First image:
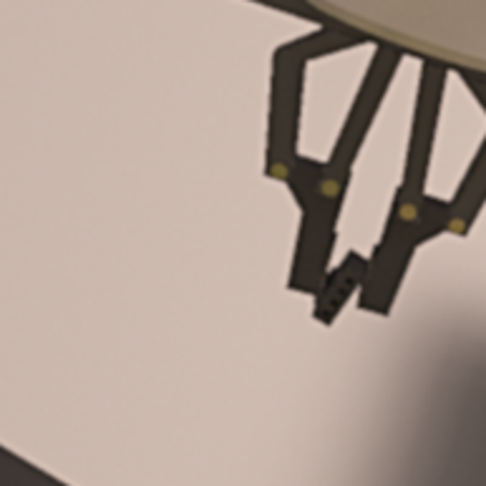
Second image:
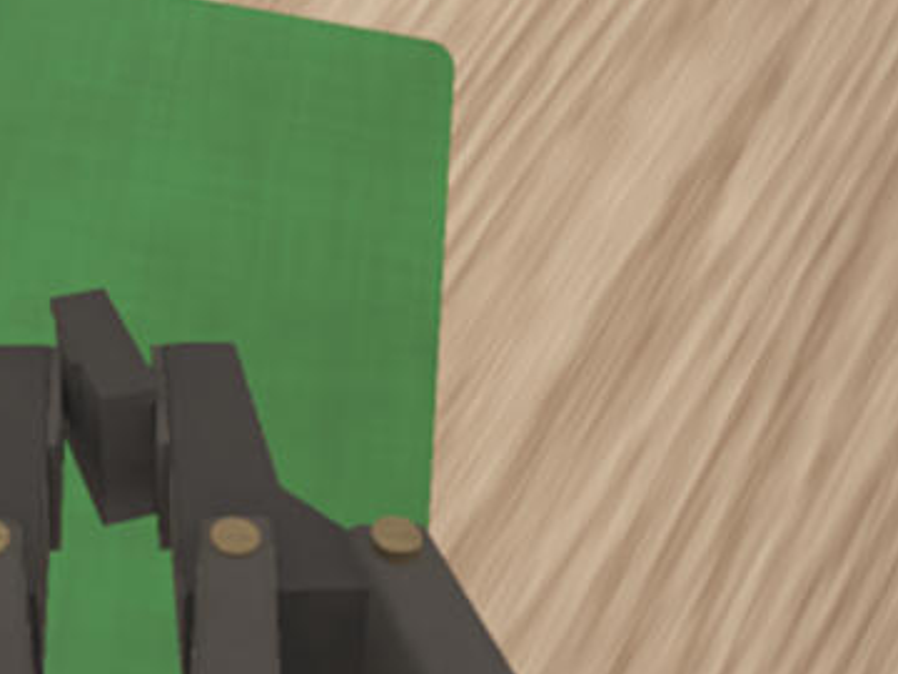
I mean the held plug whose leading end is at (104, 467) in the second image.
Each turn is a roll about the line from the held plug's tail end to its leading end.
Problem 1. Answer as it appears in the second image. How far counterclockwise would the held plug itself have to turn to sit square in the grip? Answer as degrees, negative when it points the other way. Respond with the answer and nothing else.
-17
